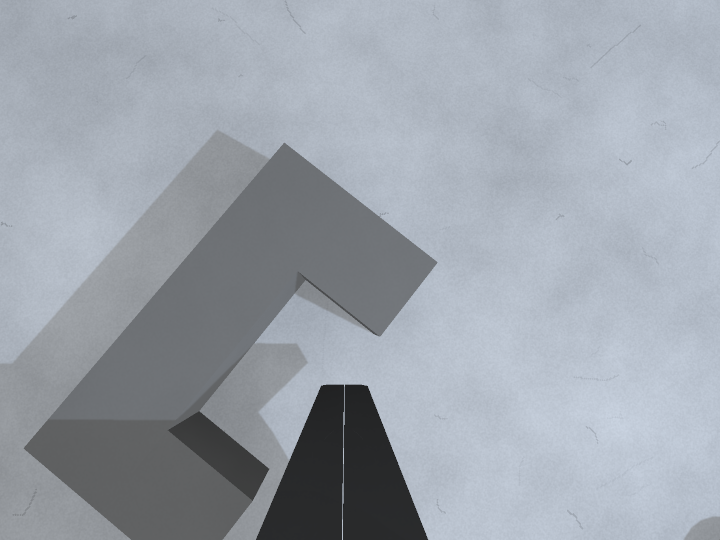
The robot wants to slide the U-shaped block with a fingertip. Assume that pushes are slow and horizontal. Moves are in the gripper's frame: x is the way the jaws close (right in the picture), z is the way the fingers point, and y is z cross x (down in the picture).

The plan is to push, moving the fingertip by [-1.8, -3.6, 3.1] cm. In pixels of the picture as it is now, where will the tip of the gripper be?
[290, 234]

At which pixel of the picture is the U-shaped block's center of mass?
[236, 339]

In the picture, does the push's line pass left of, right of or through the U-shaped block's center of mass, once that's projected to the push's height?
Right of it

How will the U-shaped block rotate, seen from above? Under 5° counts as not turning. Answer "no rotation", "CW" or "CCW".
CCW

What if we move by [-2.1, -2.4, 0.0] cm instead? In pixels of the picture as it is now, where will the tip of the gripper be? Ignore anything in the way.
[268, 330]

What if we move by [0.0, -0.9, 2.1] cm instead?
[345, 320]
